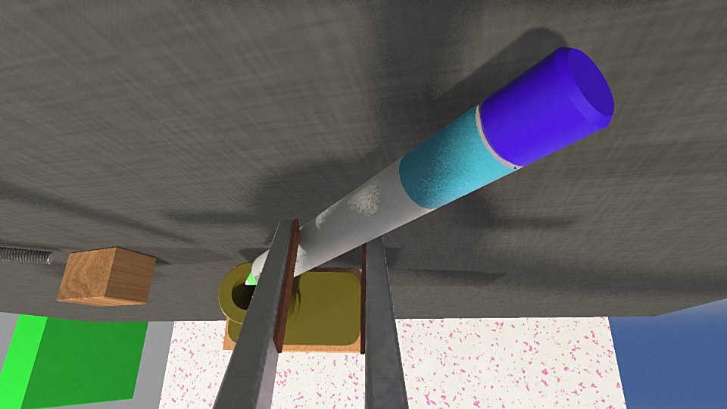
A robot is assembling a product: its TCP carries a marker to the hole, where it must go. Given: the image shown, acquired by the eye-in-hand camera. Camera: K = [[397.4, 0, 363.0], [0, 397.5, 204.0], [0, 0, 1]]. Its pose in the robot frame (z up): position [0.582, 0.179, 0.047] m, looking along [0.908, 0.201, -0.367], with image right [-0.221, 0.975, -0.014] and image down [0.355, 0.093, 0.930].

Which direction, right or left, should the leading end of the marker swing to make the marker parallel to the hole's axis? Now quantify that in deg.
32.3° right
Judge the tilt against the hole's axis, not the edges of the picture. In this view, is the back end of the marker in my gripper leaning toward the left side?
No
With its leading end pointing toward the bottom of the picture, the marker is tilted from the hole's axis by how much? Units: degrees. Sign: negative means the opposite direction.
1.7
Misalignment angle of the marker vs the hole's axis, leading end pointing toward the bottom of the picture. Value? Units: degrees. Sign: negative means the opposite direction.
1.7
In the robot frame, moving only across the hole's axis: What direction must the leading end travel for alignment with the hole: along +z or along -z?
+z
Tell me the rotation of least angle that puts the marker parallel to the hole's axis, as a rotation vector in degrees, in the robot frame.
[0, 2, 32]
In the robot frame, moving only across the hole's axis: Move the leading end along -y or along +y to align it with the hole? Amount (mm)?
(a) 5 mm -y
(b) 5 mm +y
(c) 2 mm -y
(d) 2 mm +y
c
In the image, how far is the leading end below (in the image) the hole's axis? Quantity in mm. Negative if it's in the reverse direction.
-1
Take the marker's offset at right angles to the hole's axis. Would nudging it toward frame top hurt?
Yes
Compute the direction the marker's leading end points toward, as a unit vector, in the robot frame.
[0.94, -0.34, 0.04]
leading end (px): [246, 283]
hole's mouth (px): [249, 292]
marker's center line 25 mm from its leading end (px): [270, 269]
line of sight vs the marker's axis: 20.1°
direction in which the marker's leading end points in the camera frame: [-0.54, 0.34, 0.77]
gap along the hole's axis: 13 mm
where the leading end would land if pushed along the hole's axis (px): [255, 289]
